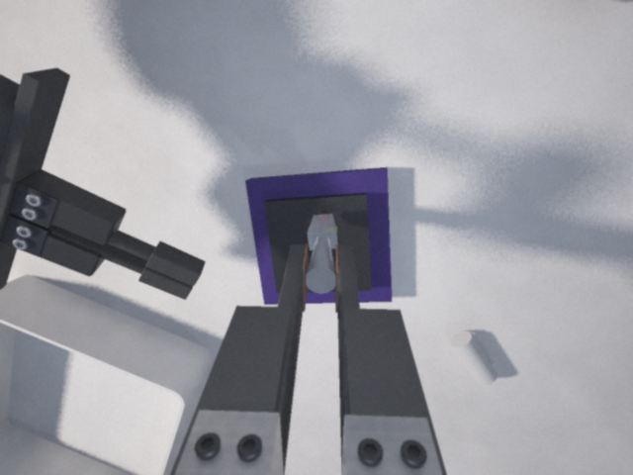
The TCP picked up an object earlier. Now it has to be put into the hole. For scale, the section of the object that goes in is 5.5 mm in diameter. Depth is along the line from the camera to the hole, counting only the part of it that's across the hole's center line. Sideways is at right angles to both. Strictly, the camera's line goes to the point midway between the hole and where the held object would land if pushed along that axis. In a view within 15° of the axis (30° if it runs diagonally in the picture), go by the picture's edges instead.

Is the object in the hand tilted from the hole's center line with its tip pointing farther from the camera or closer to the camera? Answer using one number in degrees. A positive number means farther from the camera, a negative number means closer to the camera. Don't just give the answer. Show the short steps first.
Tip at (323, 217)
50 mm back along its center line: (322, 258)
If it were straight, that would be at (311, 243)
The difference has a component of 10.3 px farther from the camera
At about 1.96 px/mm, that's 10.3 / 1.96 = 5.3 mm
Its rear end leans asin(5.3 / 50) = 6° that way, so its tip points closer to the camera
Answer: -6
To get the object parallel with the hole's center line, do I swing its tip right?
Yes
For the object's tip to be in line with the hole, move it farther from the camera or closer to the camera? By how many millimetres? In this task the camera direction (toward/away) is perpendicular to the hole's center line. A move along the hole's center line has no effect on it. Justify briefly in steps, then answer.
Tip at (323, 217), hole at (325, 216)
Gap along the axis ≈ 8.4 mm
Pushed straight in, it lands at (325, 214)
Its miss has a component of 1.8 px closer to the camera
Scale that way ≈ 1.53 px/mm
Offset = 1.8 / 1.53 = 1.2 mm
Answer: Farther, 1.2 mm
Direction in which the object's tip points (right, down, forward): [0.04, -0.44, 0.89]
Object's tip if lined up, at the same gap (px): (323, 219)
